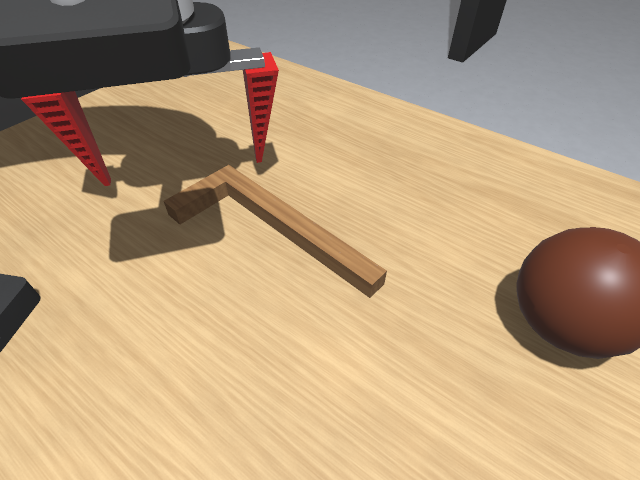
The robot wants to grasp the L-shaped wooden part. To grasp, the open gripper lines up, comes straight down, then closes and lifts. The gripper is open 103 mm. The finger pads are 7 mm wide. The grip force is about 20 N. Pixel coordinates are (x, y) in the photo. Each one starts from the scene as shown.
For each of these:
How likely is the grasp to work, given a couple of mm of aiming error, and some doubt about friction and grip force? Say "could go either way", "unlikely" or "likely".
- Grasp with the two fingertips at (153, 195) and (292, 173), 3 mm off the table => unlikely
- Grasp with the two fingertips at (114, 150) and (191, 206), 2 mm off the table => unlikely
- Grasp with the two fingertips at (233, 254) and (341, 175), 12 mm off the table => could go either way
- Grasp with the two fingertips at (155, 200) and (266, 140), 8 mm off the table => unlikely
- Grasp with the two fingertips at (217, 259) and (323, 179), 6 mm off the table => likely
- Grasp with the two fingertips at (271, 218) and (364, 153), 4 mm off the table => unlikely
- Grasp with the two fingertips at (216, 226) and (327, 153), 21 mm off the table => unlikely
